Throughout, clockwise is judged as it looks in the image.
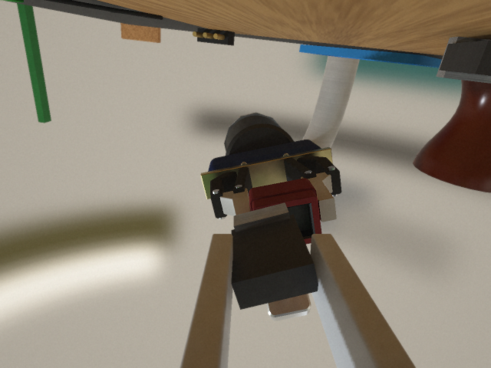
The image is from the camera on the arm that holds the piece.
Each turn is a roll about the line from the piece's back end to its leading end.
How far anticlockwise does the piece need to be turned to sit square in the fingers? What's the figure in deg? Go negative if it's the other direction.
-15

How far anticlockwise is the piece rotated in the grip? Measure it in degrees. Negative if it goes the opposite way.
15

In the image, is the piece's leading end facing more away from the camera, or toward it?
Away
